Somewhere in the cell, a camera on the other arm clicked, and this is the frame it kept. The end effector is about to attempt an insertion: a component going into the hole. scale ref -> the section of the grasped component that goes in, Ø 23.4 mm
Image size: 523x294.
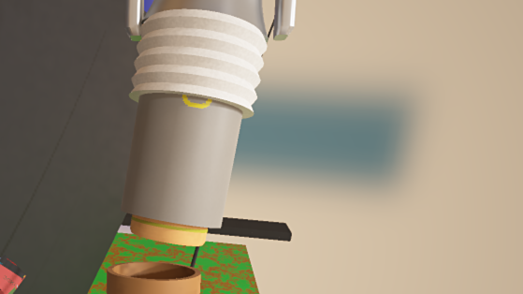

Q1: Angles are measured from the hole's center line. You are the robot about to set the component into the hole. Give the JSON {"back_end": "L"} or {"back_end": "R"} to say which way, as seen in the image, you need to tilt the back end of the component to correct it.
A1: {"back_end": "L"}
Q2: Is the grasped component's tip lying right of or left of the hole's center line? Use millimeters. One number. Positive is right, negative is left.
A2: 3.7
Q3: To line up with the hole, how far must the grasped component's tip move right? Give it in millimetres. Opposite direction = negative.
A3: -3.7
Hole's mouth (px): (153, 270)
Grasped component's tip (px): (166, 238)
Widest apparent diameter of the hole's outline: 83 px
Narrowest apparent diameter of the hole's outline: 17 px
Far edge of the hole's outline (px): (154, 262)
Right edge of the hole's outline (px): (195, 271)
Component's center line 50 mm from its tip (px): (196, 72)
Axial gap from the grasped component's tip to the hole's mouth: 10.2 mm
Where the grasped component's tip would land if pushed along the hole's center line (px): (165, 270)
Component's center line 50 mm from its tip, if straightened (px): (173, 70)
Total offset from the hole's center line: 3.7 mm
